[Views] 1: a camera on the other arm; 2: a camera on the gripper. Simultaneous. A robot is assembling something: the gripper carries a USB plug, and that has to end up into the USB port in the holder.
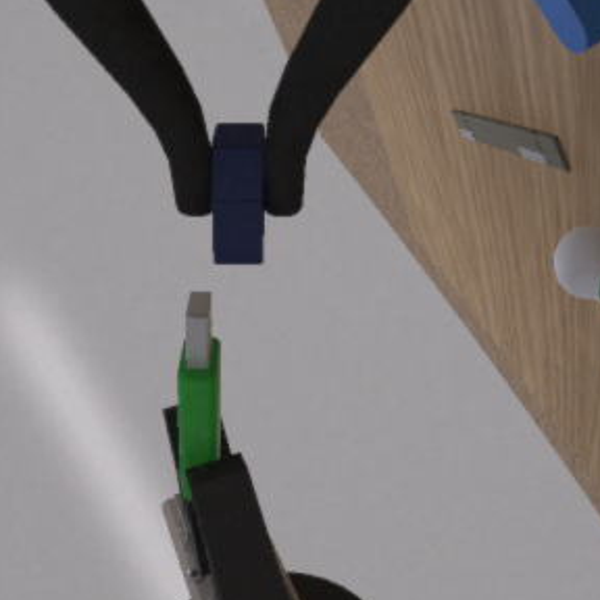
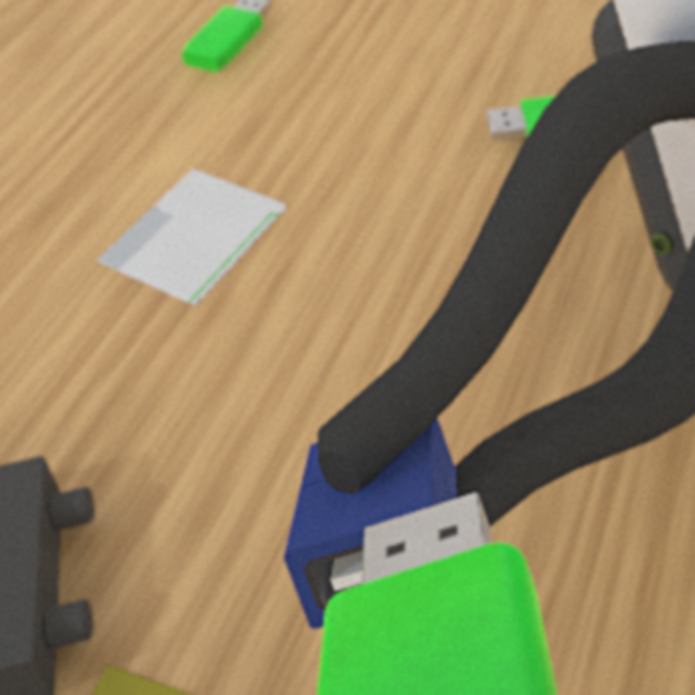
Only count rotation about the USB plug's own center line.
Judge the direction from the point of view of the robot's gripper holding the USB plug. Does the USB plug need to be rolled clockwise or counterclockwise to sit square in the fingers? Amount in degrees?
18 deg clockwise
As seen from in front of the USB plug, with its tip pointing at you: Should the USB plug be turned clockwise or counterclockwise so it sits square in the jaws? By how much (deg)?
18 deg counterclockwise
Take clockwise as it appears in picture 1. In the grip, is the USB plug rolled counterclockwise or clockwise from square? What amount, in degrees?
18 deg clockwise
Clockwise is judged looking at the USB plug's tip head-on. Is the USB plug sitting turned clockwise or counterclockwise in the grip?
clockwise
